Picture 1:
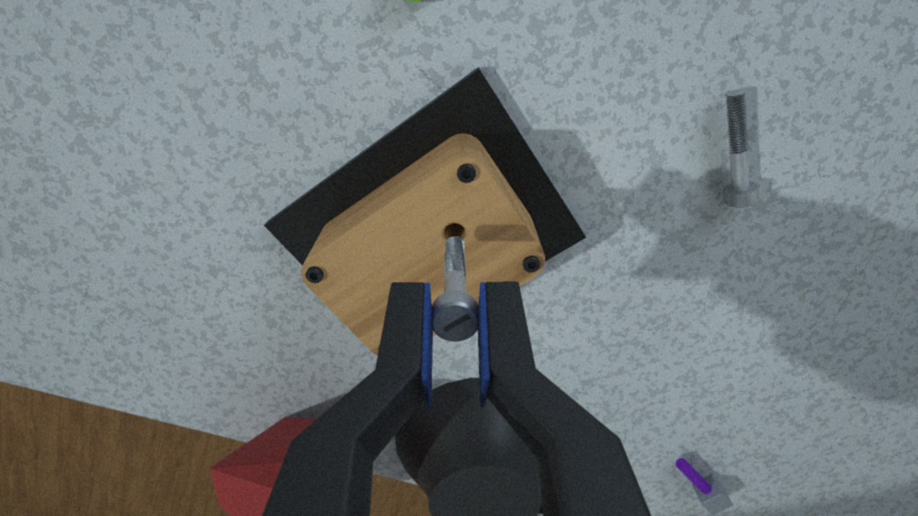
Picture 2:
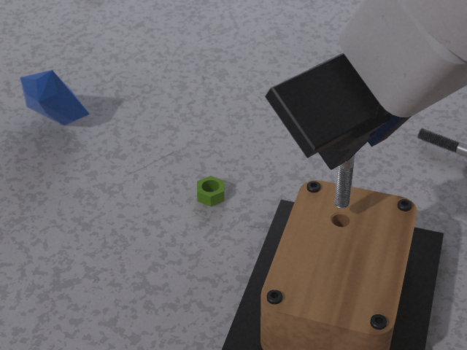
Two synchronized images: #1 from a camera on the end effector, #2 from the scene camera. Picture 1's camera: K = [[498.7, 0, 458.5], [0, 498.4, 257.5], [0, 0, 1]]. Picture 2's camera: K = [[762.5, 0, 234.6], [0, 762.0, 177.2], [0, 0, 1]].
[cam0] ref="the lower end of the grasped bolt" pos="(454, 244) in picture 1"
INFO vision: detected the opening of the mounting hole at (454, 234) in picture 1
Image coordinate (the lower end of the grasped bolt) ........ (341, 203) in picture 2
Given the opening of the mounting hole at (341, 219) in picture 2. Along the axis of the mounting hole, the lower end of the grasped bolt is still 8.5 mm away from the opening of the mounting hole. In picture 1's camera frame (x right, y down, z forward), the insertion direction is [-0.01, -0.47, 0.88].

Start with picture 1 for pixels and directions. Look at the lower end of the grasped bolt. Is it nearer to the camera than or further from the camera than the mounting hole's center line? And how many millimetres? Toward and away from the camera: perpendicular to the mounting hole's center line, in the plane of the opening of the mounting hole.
nearer, 0.5 mm
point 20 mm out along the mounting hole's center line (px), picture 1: (455, 264)
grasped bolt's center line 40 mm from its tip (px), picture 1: (455, 320)
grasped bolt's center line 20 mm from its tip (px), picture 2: (345, 165)
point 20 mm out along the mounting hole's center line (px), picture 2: (345, 182)
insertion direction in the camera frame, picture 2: [0.02, 0.74, 0.68]
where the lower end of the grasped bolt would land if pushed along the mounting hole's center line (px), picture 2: (340, 218)
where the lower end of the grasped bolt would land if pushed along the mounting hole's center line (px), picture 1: (454, 232)

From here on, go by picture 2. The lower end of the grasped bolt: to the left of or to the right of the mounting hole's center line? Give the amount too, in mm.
left, 0.4 mm

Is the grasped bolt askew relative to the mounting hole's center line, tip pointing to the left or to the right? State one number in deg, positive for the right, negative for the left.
0
